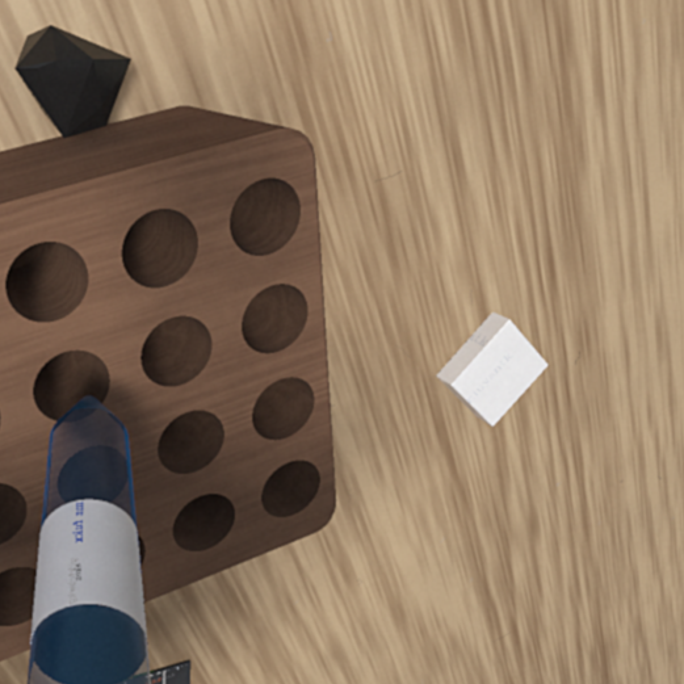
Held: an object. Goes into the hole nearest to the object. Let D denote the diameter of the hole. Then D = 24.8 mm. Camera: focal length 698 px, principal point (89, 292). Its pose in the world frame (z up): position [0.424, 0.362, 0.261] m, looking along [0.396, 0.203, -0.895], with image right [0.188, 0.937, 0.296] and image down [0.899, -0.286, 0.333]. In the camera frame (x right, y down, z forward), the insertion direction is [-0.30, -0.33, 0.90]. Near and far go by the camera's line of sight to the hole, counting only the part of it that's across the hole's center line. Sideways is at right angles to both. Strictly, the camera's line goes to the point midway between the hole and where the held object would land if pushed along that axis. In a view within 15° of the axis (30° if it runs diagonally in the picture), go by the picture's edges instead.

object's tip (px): (88, 403)
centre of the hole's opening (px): (72, 386)
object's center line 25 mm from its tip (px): (88, 452)
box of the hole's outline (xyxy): [33, 350, 109, 422]
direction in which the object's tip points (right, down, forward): [0.00, -0.39, 0.92]
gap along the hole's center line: 4 mm
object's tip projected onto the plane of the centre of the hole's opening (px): (85, 398)
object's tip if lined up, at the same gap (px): (75, 392)
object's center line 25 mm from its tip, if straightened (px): (115, 446)
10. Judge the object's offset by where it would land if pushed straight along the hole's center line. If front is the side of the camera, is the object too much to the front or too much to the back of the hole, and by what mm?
Too much to the back, 6 mm.
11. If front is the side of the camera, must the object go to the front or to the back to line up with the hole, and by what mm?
To the front, 6 mm.
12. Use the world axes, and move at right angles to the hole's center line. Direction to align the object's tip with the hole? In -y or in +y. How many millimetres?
3 mm -y
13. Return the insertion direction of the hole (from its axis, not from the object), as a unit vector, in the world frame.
[0.00, 0.00, -1.00]
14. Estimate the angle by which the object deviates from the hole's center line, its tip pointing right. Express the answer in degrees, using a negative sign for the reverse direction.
16.4
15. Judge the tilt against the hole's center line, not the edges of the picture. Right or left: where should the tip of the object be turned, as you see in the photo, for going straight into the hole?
left
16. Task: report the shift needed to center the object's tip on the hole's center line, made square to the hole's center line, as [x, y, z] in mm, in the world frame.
[-5.4, -3.3, 0.0]
